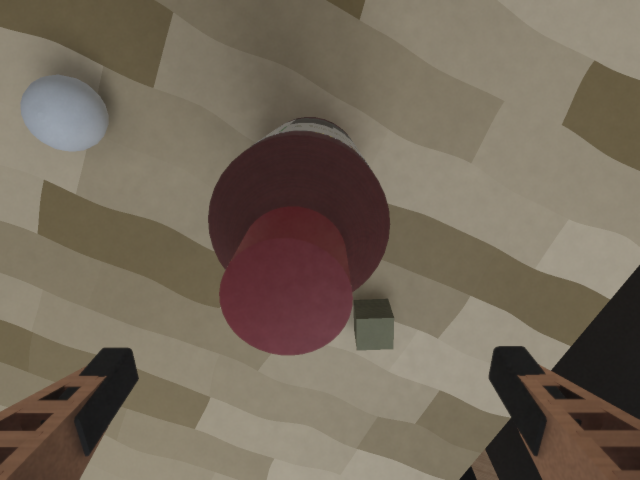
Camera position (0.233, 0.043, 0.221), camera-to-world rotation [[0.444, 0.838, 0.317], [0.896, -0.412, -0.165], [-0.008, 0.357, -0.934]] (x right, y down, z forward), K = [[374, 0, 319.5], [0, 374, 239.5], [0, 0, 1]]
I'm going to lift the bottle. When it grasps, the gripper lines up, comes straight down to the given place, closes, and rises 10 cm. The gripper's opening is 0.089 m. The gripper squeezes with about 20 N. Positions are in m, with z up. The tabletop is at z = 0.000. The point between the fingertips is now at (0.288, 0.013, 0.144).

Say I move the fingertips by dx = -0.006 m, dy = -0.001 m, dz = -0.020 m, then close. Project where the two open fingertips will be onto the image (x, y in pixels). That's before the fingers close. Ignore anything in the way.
(152, 303) and (451, 302)

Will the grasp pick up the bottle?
No
